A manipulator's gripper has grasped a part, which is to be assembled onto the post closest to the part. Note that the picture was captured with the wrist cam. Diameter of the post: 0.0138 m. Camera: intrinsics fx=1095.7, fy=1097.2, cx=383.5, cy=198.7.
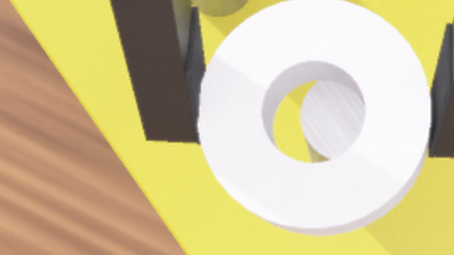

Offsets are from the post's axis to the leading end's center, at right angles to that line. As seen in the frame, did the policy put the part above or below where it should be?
Below
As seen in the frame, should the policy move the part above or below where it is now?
Above
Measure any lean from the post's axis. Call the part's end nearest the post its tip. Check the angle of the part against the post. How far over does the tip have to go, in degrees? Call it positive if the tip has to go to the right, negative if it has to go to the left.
-3.2°
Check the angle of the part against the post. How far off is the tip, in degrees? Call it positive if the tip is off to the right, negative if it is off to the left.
+3.2°
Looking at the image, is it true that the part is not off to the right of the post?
Yes
